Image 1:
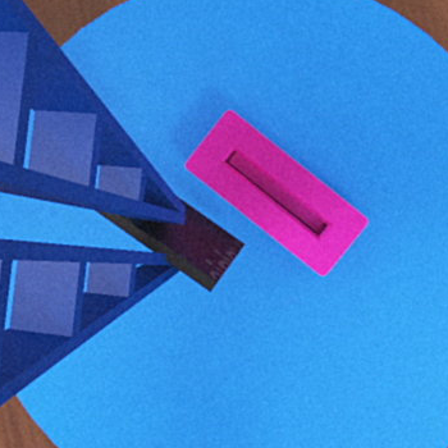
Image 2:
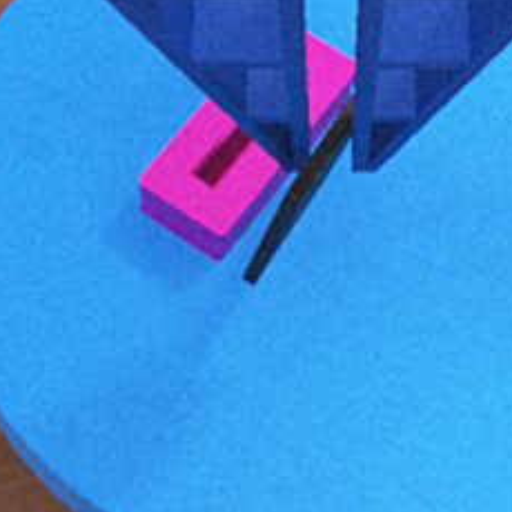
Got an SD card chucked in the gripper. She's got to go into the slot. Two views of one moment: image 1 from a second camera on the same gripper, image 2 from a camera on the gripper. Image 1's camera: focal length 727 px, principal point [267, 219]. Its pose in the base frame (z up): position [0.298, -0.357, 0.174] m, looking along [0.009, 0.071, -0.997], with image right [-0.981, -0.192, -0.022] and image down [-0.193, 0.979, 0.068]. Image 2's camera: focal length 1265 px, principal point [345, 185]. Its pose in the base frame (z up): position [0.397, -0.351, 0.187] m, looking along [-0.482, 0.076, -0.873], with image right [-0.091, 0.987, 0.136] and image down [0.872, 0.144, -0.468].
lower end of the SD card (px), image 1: [195, 214]
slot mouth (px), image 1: [276, 193]
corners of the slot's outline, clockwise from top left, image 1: [233, 149], [328, 225], [319, 237], [224, 161]
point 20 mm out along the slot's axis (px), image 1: [275, 197]
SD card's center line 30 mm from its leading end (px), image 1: [156, 242]
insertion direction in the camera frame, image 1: [0.02, -0.07, 1.00]
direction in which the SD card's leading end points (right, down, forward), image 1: [0.11, -0.16, 0.98]
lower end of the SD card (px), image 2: [290, 218]
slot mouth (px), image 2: [252, 120]
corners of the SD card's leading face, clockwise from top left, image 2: [326, 153], [337, 160], [253, 287], [241, 279]
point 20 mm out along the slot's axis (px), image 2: [263, 45]
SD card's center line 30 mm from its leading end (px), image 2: [339, 129]
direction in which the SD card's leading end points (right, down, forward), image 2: [-0.24, 0.39, 0.89]
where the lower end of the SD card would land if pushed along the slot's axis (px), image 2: [290, 219]
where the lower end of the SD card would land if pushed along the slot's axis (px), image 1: [195, 214]
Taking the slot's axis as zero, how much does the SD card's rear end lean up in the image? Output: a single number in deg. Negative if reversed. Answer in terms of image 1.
-5.5
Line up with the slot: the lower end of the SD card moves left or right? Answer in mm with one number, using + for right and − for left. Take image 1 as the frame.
17
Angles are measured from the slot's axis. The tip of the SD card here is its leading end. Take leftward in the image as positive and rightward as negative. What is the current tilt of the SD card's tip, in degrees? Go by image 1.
-5.2°
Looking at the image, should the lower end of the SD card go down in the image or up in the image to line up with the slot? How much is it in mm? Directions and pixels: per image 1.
up, 4 mm
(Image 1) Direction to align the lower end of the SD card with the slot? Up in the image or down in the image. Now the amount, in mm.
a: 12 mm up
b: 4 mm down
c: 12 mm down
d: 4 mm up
d
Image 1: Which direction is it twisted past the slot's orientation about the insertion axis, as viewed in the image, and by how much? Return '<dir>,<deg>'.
counterclockwise,3.5
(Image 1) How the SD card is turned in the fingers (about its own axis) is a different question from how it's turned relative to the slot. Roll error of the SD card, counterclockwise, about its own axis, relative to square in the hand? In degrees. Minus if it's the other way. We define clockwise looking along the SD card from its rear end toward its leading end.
-30.5
